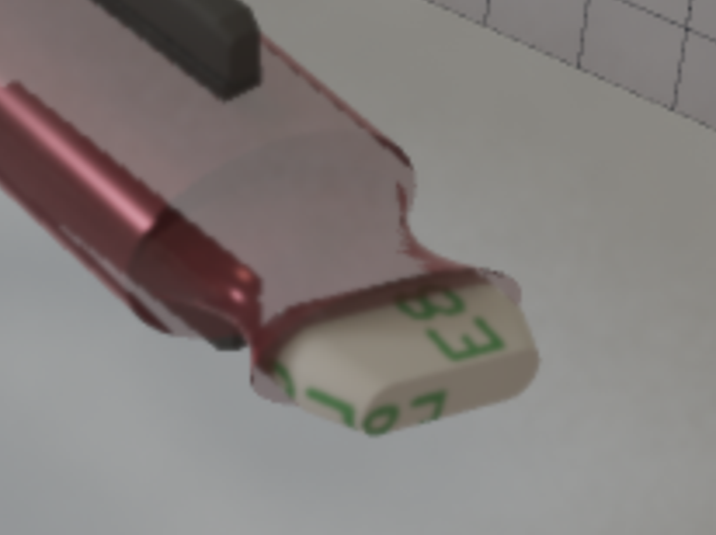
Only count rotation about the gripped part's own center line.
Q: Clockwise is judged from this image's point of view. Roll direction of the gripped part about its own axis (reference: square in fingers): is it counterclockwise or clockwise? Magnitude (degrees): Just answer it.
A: clockwise, 16°
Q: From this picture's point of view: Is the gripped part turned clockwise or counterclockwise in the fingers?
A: clockwise
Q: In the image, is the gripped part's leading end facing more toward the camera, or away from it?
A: toward
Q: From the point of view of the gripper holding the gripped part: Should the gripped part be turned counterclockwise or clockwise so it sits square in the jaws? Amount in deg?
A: clockwise, 16°
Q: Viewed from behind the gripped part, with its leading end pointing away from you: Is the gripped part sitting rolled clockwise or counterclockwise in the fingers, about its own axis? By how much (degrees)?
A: counterclockwise, 16°
